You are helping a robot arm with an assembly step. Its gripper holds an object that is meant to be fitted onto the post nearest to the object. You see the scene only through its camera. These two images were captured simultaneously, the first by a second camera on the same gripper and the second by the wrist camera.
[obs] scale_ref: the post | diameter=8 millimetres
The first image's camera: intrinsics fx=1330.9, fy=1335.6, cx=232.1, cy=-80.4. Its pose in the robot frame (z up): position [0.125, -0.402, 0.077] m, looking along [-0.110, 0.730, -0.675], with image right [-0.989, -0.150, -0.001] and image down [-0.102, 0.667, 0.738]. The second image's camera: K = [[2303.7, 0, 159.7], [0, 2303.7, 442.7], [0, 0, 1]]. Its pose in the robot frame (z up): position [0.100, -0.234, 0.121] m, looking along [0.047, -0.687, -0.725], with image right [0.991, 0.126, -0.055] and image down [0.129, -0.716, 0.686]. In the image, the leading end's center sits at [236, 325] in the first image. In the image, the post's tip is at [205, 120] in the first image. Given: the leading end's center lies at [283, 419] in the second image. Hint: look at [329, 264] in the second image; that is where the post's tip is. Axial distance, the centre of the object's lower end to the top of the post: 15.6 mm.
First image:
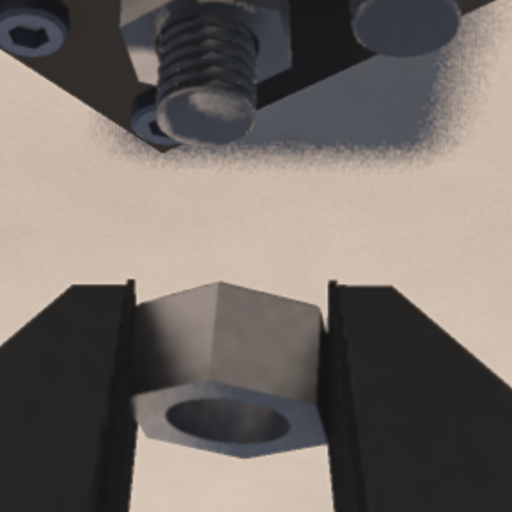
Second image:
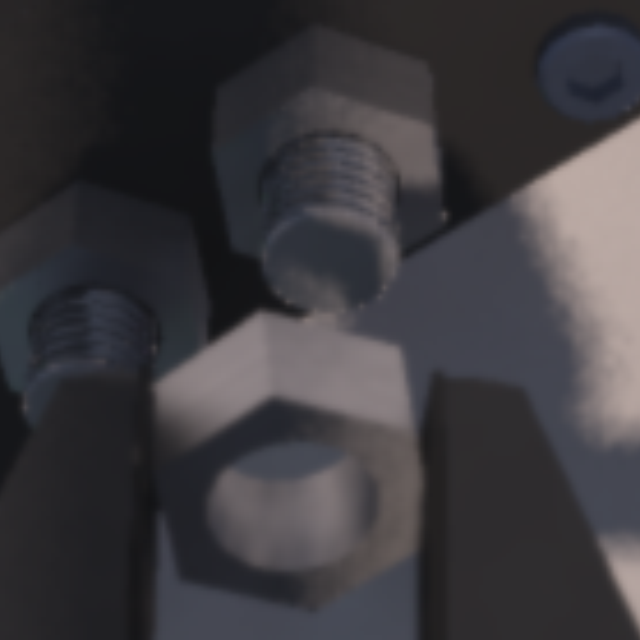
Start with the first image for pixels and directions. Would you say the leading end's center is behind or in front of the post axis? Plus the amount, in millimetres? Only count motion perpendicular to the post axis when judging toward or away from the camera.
2.3 mm behind
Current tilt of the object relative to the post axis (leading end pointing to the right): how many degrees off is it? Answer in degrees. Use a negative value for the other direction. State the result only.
5.1
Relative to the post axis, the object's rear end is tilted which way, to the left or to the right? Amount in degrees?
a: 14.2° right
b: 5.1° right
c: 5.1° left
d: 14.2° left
c
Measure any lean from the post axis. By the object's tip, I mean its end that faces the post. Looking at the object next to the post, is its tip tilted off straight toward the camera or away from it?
Its tip is tilted off toward the camera.
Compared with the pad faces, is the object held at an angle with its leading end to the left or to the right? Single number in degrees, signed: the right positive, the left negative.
5.1
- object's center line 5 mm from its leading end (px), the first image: [229, 395]
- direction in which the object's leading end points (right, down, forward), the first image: [0.09, -0.77, 0.64]
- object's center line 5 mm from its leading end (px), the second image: [291, 483]
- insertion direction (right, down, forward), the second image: [0.06, -0.69, 0.73]
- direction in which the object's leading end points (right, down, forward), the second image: [-0.03, -0.65, 0.76]
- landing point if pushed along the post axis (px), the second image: [288, 231]
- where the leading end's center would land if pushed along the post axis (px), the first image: [236, 137]
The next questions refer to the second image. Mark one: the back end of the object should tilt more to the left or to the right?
left
